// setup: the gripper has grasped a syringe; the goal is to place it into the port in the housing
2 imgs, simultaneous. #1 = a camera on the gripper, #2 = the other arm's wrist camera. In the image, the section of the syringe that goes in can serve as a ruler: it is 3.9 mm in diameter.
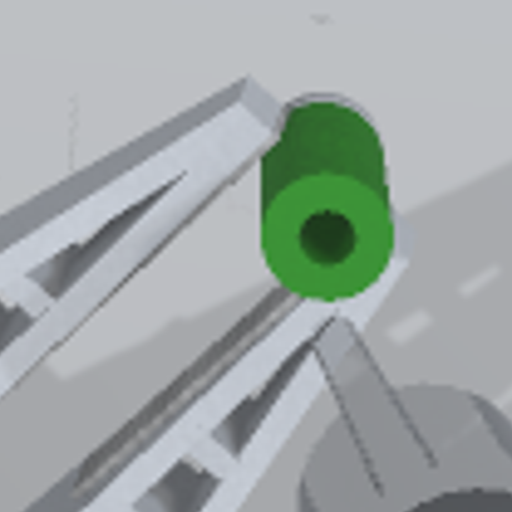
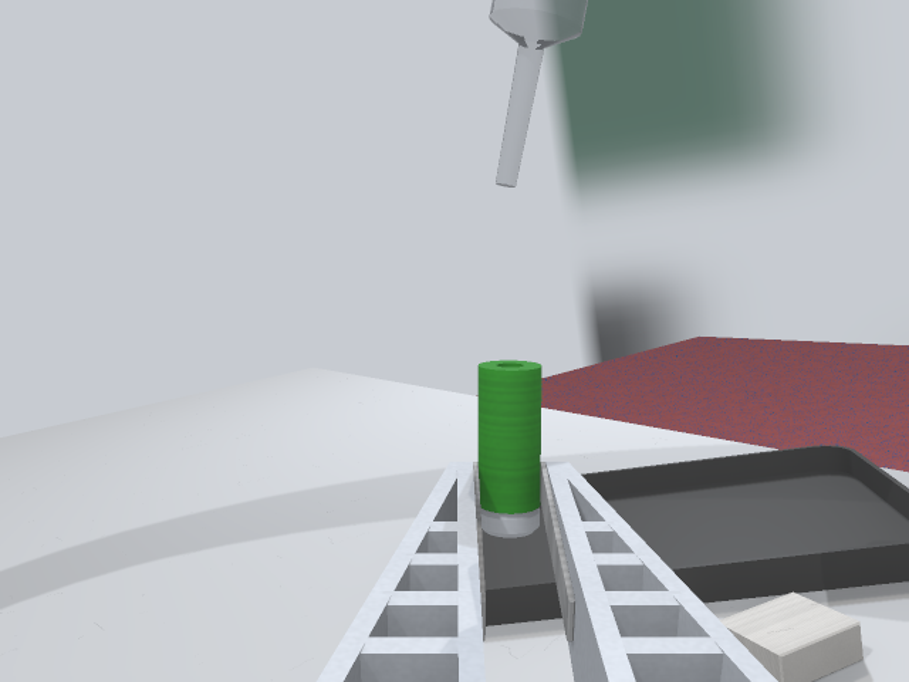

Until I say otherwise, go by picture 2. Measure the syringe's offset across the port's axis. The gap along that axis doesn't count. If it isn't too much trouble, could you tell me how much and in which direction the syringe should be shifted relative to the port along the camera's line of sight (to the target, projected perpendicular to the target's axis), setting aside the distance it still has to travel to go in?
0.8 mm toward the camera

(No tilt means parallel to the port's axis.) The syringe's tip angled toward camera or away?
toward

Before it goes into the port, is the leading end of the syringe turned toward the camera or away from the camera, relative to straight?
toward

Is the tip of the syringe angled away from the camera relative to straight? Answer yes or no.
no

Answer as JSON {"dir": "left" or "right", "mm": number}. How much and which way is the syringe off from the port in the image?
{"dir": "left", "mm": 0.9}

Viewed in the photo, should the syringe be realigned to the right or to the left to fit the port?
Right

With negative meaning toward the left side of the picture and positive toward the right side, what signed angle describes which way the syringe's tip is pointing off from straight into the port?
-10°
